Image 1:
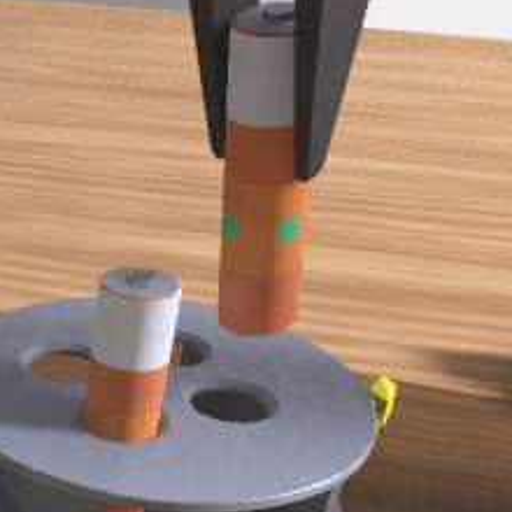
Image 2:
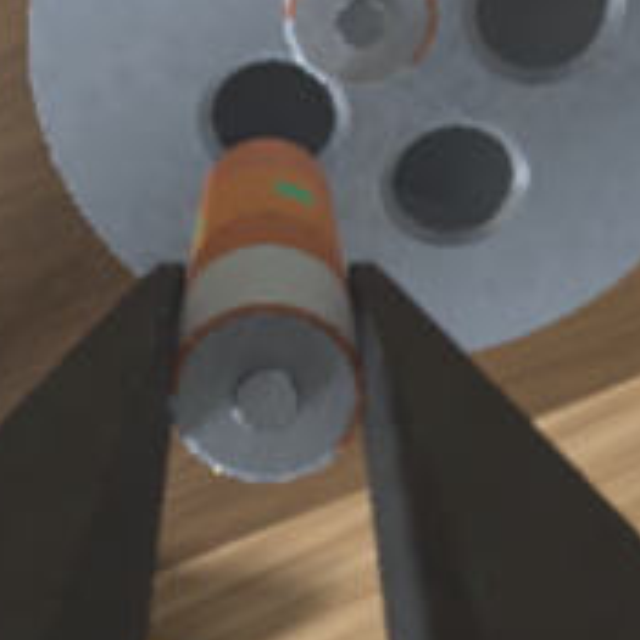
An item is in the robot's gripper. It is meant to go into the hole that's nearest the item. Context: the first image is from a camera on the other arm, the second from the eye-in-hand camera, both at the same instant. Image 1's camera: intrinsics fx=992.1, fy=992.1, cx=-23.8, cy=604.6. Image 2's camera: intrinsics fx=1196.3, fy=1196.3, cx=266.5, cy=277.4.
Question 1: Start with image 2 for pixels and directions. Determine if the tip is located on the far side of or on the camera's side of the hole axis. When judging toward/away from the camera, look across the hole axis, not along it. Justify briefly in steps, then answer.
Image 2: tip at (266, 200), hole at (273, 121)
Image 1: tip at (256, 316), hole at (230, 399)
Let g be the gap along the axis, d the offset away from image 2's camera, and s the offset to the right in image 2
s ≈ -0.6 mm
In image 2 it looks 11.2 mm out along the axis: 0.43 g + 0.9 d = 11.2
In image 1 it looks 20.1 mm out along the axis: 0.9 g + 0.37 d + 0.24 s = 20.1
Solving: g = 21.6 mm, d = 2.1 mm
Final answer: Far side

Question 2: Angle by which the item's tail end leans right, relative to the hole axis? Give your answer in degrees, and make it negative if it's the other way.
1

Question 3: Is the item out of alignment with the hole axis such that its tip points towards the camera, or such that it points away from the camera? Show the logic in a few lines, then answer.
If it were straight, the item would be seen about 29° from end-on
It's seen about 16° from end-on
Its tail end leans 29 - 16 = 13° towards the camera, so its tip points away from the camera
Final answer: Away
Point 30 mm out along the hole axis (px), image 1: (256, 283)
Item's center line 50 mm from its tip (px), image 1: (273, 98)
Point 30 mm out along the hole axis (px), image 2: (270, 216)
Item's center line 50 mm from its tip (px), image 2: (266, 334)
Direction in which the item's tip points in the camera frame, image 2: [0.00, -0.34, 0.94]
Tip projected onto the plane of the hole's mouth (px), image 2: (269, 134)
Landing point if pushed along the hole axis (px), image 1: (237, 397)

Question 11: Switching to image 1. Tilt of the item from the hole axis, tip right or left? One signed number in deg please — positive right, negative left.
7

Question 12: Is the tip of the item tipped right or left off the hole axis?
Right
